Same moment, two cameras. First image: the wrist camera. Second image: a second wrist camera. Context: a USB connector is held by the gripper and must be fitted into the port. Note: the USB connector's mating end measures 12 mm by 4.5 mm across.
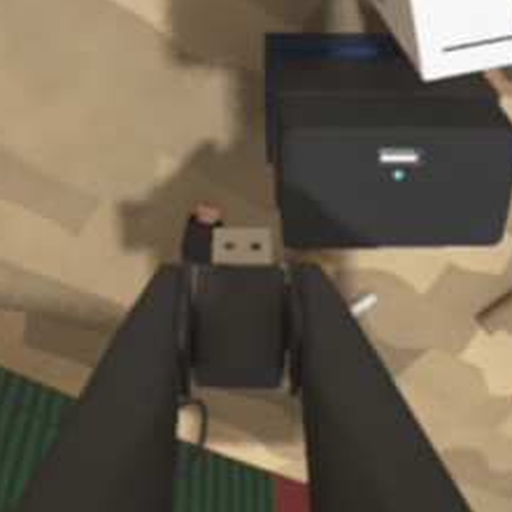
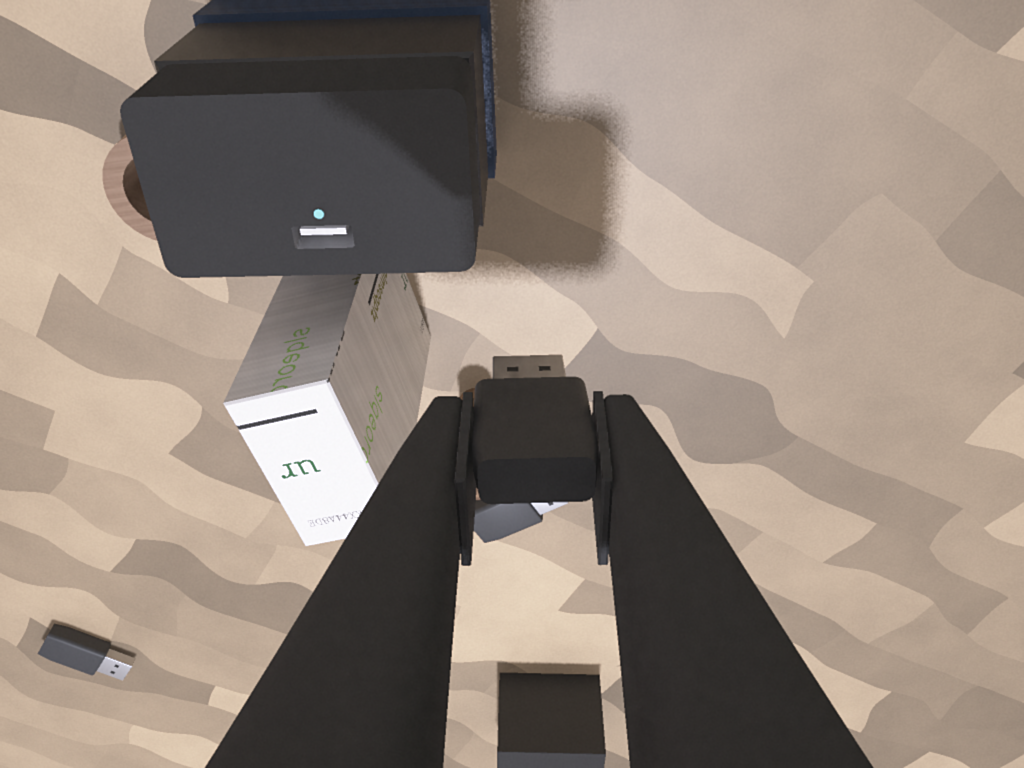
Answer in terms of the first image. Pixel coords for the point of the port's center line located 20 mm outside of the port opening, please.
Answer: x=415, y=194
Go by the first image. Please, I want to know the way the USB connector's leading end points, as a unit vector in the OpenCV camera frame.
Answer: [0.04, -0.71, 0.71]
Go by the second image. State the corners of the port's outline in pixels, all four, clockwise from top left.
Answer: x=291, y=226, x=351, y=225, x=354, y=247, x=295, y=248
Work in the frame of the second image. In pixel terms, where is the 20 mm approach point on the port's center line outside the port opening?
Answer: x=303, y=283
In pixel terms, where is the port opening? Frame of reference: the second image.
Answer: x=323, y=237
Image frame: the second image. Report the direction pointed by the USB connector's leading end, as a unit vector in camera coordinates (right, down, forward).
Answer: [-0.02, -0.44, 0.90]
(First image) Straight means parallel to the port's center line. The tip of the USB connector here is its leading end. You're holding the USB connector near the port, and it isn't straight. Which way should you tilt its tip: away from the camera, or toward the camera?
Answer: away
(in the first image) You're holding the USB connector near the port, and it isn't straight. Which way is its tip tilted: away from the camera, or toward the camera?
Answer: toward
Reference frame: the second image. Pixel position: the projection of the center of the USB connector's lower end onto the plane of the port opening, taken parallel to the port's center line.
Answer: x=527, y=251
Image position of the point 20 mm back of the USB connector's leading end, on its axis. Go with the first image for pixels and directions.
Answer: x=240, y=306
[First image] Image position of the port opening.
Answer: x=399, y=157
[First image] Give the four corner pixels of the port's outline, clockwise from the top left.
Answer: x=377, y=148, x=423, y=148, x=421, y=165, x=376, y=165
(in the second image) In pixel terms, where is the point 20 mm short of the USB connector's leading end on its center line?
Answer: x=532, y=422
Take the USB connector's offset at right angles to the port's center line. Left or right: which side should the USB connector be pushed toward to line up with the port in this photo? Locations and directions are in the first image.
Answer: right
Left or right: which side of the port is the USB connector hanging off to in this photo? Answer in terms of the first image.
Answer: left
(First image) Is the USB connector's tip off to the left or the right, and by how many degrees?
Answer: The right, 4°
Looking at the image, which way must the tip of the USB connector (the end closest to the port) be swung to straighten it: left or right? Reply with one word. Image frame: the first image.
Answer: left
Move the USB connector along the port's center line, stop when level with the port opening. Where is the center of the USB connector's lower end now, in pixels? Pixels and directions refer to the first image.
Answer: x=241, y=143
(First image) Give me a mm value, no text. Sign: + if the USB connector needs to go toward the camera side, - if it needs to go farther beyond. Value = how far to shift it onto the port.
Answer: -14.6
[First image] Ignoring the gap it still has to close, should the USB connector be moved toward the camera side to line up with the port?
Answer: No
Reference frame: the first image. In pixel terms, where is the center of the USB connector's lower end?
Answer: x=243, y=235
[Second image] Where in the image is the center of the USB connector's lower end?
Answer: x=527, y=366
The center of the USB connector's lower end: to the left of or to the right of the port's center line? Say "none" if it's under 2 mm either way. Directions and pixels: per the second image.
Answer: Right
